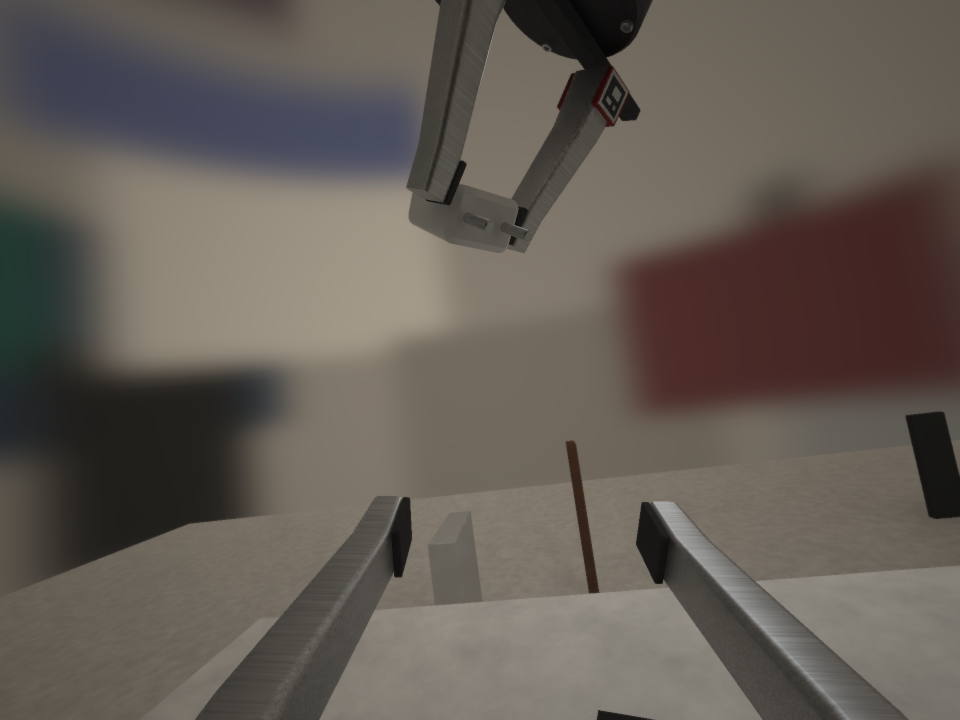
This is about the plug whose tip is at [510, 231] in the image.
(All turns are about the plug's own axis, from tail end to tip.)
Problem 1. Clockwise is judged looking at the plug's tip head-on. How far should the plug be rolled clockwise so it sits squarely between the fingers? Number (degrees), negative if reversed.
15
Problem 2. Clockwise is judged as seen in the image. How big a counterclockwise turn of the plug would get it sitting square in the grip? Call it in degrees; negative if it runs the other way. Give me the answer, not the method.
-15
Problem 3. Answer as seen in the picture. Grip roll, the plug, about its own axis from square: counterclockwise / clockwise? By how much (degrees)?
counterclockwise, 15 degrees
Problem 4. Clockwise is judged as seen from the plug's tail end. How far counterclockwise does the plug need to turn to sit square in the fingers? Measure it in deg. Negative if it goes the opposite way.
15
